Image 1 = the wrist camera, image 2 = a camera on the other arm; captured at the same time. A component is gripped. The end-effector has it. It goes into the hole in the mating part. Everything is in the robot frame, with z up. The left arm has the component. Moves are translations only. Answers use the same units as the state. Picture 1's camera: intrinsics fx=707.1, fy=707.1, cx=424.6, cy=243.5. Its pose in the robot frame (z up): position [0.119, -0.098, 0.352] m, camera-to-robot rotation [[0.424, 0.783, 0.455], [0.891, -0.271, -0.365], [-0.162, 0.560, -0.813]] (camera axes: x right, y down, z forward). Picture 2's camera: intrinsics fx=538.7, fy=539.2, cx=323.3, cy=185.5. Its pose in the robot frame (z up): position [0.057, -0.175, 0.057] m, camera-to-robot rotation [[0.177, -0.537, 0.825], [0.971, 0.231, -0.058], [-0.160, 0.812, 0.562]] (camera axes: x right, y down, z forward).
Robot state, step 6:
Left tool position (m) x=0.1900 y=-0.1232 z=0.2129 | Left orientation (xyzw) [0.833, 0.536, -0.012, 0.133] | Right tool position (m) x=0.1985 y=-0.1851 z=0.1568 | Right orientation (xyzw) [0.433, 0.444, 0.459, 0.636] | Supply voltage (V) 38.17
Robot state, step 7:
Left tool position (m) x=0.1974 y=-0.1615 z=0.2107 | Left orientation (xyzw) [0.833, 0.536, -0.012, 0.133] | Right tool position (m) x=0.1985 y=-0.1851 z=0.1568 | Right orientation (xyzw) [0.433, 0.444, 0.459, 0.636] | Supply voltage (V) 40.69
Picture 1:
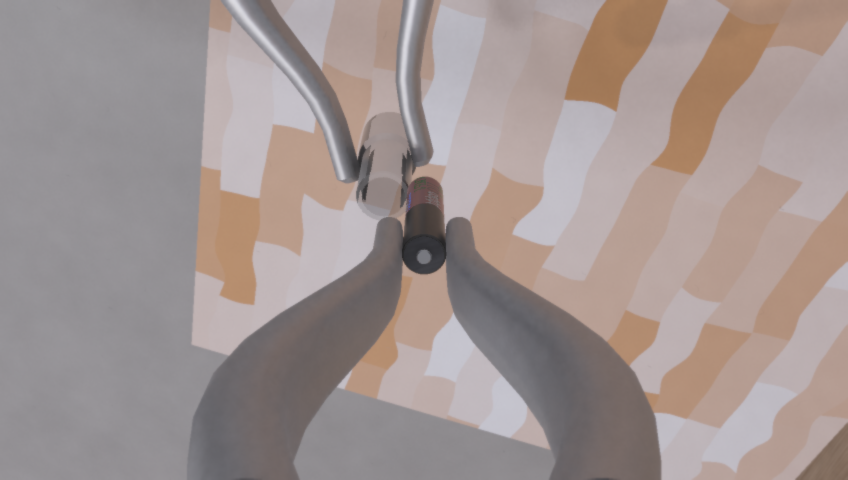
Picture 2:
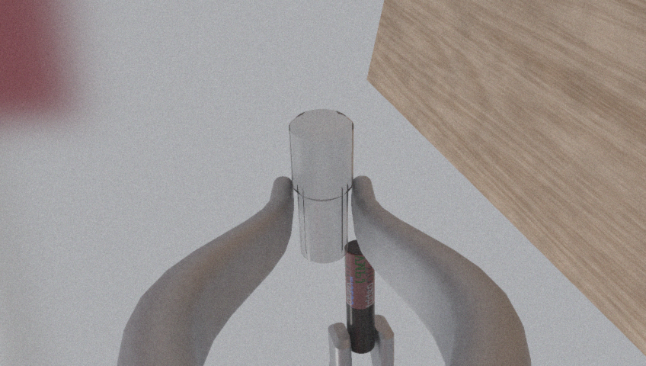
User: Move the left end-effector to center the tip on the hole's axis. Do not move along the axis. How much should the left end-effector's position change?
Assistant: x=-0.0037 y=-0.0115 z=0.0021
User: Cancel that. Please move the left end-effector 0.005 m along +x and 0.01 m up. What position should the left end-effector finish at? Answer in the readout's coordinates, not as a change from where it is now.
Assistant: x=0.2024 y=-0.1615 z=0.2207
